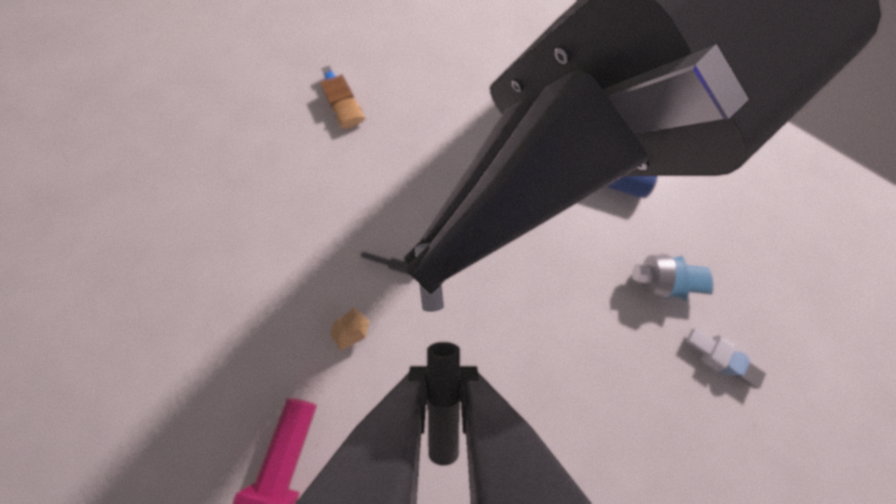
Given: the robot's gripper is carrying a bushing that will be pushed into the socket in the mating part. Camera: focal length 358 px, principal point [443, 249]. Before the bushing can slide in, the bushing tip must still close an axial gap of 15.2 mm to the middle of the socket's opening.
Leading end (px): [433, 307]
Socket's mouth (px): [443, 349]
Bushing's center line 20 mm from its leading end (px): [426, 251]
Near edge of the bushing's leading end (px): [432, 311]
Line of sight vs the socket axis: 59.8°
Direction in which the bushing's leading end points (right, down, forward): [0.10, 0.97, 0.21]
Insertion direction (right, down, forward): [0.00, 0.97, 0.25]
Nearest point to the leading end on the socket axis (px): [443, 309]
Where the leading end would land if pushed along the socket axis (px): [433, 346]
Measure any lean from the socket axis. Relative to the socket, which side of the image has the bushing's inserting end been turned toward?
Right
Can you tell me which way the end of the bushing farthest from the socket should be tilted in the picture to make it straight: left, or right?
Right
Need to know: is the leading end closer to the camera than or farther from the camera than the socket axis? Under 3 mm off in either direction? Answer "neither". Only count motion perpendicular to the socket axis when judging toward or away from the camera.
neither
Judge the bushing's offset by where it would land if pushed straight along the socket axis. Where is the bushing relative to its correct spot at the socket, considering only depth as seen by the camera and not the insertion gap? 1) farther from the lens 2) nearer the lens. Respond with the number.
1
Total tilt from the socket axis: 6.0°
